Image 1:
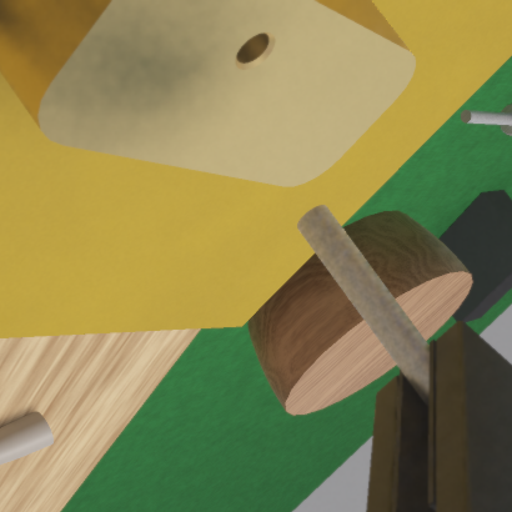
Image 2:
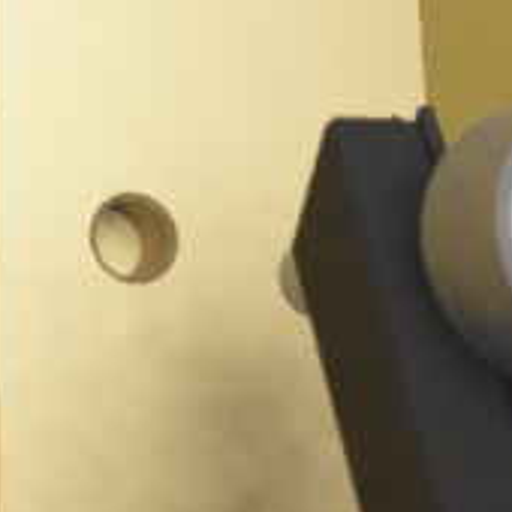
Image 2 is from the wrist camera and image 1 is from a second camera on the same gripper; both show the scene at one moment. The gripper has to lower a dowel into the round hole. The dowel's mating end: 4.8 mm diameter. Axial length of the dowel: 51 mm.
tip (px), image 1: [312, 217]
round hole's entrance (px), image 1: [255, 51]
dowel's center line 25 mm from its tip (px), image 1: [422, 367]
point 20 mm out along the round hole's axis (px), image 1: [339, 164]
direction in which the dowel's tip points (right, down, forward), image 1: [-0.58, -0.81, 0.12]
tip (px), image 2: [316, 279]
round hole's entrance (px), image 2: [133, 238]
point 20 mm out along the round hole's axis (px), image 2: [198, 221]
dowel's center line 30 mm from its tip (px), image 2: [483, 257]
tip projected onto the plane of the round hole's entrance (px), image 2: [223, 291]
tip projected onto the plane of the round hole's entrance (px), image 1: [212, 80]
